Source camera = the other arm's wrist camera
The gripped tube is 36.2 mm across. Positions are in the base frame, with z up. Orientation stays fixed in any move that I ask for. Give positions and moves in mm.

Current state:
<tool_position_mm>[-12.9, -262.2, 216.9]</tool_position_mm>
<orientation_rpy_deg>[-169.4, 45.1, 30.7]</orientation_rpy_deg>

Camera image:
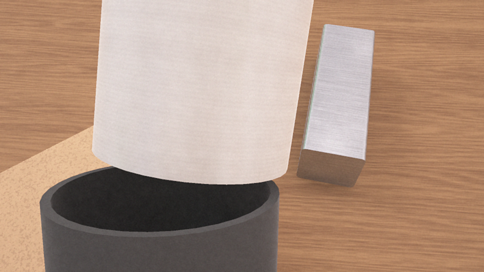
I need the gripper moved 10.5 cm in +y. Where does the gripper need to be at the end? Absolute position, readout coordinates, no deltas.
[-12.9, -157.2, 216.9]
